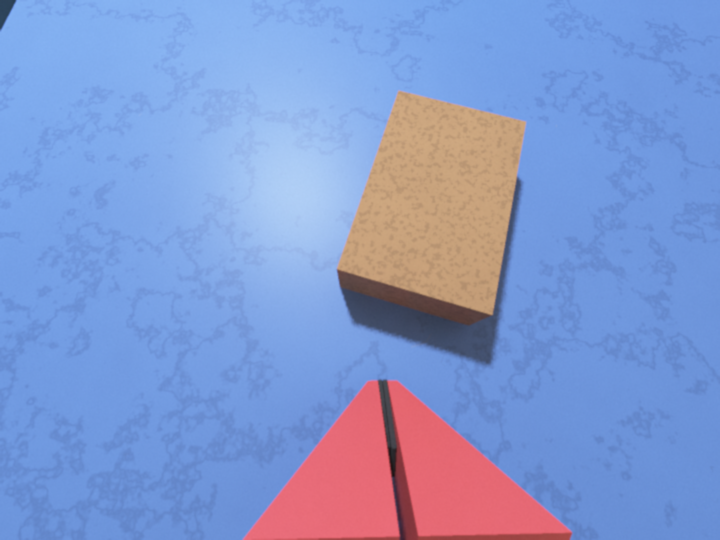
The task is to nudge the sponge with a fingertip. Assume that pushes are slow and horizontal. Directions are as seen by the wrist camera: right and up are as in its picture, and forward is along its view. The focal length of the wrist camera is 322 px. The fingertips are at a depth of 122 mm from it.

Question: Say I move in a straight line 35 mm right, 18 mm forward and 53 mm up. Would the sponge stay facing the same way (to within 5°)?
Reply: No

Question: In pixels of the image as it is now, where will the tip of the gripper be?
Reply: [460, 254]

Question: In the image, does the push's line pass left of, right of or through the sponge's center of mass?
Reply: Right of it

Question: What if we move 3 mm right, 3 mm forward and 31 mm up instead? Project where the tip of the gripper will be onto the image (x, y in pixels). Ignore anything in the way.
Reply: [390, 310]
